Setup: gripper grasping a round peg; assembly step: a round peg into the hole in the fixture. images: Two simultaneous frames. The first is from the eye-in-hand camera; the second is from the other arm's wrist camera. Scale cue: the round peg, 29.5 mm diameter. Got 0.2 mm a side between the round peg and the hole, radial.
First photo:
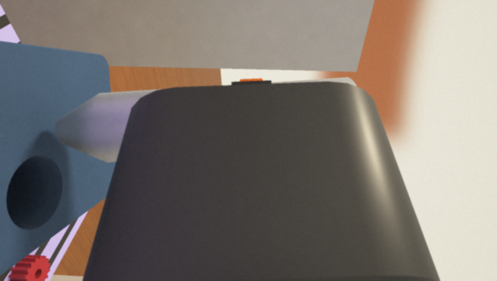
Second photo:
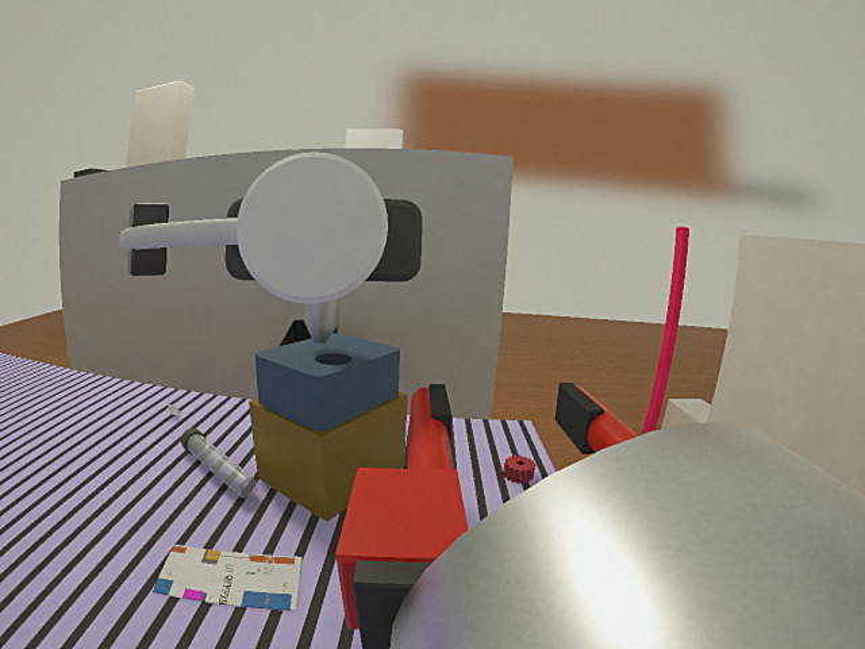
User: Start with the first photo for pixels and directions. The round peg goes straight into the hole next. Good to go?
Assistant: No. Swing the round peg's tail end 8° down in the image and 9° toward the camera, pivoting on its leading end. Shift the round peg 25.2 mm down in the image and 0.9 mm toward the camera. Then guide it straight in.
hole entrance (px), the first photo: [37, 191]
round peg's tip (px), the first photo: [61, 131]
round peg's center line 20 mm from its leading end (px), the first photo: [111, 127]
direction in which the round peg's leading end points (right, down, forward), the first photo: [-0.99, 0.09, -0.13]
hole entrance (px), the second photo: [333, 358]
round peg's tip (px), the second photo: [319, 342]
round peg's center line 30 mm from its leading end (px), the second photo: [322, 306]
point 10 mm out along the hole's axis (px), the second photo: [333, 346]
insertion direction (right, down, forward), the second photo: [-0.06, 0.98, 0.21]
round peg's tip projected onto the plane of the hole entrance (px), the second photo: [319, 350]
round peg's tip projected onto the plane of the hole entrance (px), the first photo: [45, 130]
